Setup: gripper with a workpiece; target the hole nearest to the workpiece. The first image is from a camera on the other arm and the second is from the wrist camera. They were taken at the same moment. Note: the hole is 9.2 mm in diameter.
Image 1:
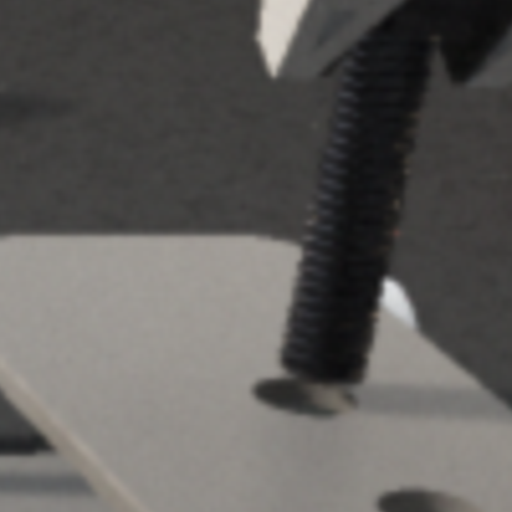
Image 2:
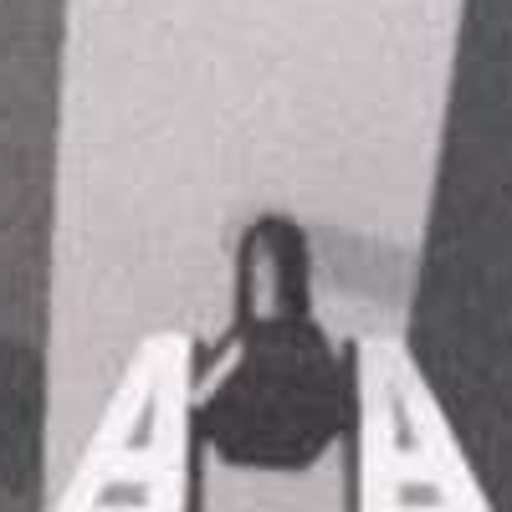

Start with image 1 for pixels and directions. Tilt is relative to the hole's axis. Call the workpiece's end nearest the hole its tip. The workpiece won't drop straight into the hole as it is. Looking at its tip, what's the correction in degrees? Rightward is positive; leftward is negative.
+3°
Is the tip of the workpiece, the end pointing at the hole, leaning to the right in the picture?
No
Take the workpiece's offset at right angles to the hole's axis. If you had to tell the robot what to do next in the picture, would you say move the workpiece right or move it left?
I'd say move it left.
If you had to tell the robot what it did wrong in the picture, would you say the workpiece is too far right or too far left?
I'd say it's too far right.
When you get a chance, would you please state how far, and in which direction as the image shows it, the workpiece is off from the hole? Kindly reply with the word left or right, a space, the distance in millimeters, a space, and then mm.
right 1 mm
